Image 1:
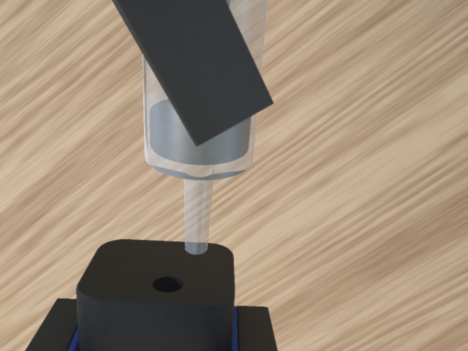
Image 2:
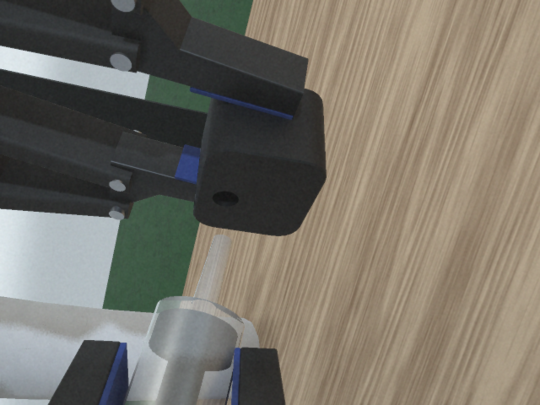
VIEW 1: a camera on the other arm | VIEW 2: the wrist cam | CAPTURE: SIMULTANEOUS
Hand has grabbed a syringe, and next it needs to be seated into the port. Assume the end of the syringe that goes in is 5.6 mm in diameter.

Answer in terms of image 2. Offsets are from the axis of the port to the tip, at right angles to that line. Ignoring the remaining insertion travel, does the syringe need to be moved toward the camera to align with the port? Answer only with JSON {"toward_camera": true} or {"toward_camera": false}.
{"toward_camera": true}

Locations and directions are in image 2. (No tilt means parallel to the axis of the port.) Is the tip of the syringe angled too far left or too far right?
Too far right
